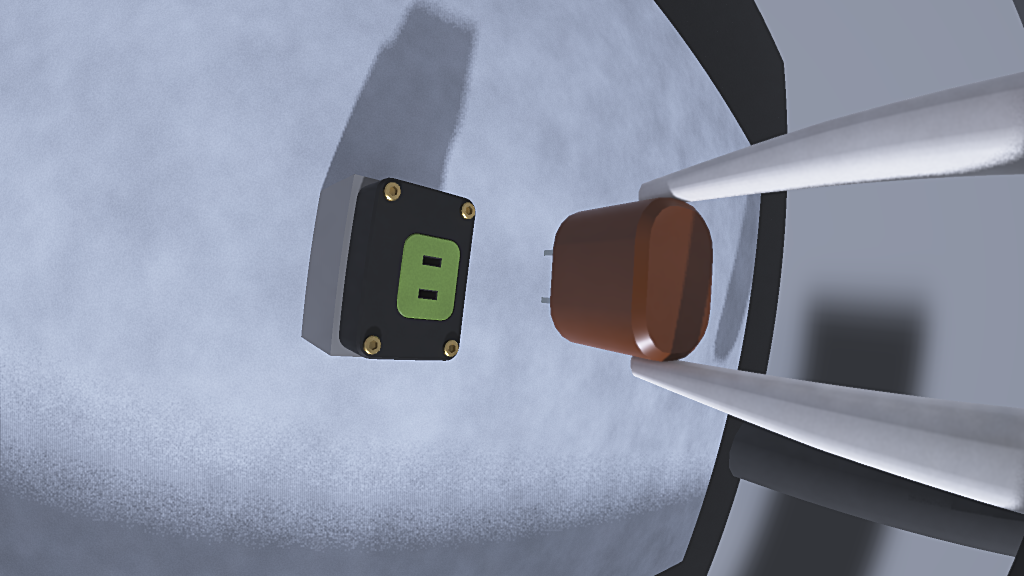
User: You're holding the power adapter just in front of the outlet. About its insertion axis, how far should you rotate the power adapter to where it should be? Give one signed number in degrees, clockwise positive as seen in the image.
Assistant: +4°
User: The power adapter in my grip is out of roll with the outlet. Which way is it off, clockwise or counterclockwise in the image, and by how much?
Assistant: Counterclockwise, by 4°.
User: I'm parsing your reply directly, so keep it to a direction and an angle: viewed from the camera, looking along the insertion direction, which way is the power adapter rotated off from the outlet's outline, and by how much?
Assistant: counterclockwise 4°
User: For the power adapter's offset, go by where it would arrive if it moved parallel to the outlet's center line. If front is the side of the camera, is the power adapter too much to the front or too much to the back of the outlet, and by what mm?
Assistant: Too much to the back, 2.0 mm.
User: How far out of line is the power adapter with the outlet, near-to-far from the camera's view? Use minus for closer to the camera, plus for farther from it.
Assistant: +2.0 mm
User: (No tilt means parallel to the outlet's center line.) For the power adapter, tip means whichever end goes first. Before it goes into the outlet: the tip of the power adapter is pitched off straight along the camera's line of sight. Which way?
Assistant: Away from the lens
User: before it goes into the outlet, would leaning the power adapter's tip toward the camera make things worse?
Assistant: no
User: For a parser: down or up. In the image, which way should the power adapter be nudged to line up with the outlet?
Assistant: down
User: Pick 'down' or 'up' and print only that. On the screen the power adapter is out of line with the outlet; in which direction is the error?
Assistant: up
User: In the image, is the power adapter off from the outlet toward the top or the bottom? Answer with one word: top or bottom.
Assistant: top
